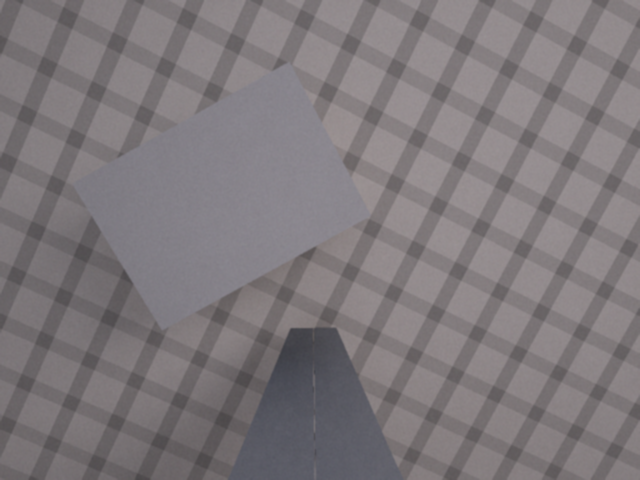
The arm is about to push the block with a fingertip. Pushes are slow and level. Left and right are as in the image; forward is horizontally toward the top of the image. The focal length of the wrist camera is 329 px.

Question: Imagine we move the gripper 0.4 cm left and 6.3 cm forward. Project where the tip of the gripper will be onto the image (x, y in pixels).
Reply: (299, 143)

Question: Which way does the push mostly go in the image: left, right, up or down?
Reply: up

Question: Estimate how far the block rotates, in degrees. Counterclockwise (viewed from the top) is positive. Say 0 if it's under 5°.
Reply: 47
